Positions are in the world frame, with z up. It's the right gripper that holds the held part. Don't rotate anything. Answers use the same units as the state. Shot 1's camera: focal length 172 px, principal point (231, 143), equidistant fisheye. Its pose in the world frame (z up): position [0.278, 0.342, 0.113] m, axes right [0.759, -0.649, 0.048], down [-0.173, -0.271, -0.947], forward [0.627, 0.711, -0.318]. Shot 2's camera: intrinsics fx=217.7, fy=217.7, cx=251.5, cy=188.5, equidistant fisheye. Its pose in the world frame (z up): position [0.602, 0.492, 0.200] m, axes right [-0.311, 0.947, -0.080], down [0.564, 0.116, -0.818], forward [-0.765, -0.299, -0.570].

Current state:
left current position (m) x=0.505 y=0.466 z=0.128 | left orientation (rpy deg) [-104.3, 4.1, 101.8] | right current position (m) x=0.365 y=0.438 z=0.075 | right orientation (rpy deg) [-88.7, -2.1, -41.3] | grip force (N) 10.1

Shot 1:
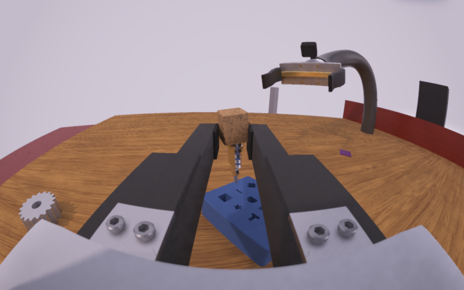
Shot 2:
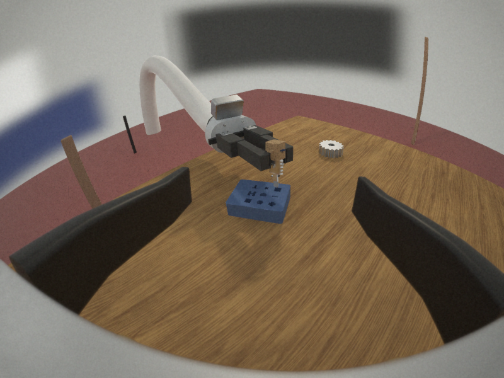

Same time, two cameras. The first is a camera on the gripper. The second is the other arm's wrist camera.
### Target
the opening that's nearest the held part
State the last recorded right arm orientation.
[-88.7, -2.1, -41.3]
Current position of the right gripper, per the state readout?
x=0.365 y=0.438 z=0.075
